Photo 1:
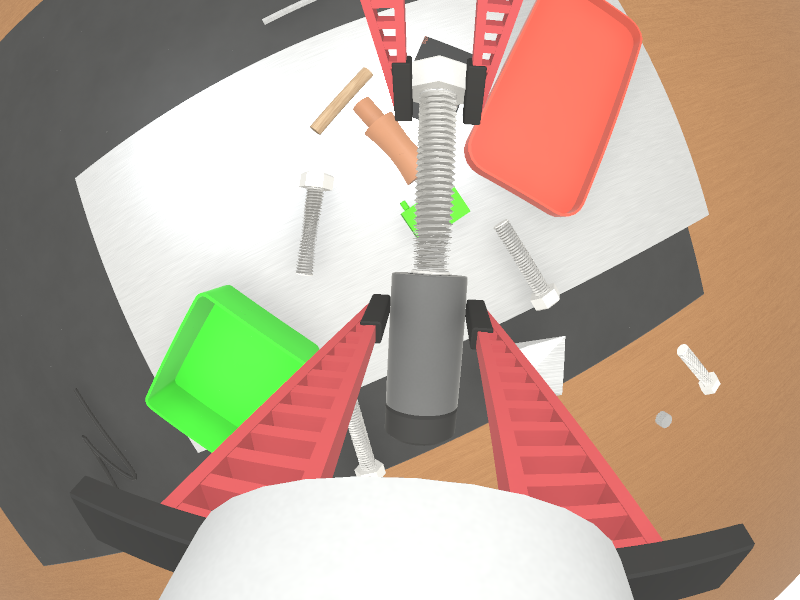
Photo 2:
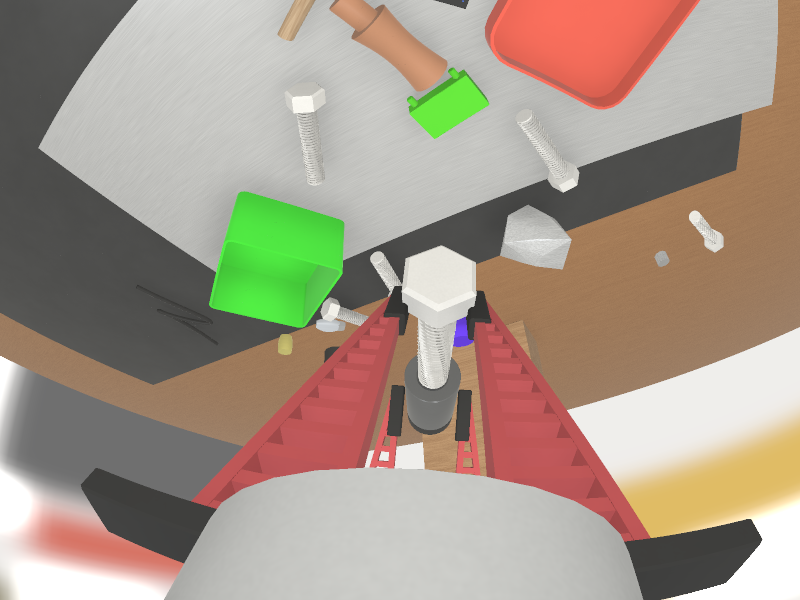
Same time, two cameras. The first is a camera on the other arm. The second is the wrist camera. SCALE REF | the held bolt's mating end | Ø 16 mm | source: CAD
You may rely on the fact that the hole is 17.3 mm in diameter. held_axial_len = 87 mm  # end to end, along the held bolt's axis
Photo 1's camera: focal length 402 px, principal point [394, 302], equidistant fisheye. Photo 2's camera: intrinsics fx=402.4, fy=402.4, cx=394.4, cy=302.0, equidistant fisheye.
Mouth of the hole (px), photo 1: [429, 274]
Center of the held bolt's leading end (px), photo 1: [430, 274]
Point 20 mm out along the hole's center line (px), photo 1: [432, 223]
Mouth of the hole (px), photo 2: [432, 375]
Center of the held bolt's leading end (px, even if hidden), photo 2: [433, 375]
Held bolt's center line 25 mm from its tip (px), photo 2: [434, 354]
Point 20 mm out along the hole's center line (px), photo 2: [433, 359]
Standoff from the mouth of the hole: 0.2 mm
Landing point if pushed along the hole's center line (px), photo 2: [433, 375]
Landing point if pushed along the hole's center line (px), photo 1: [430, 274]
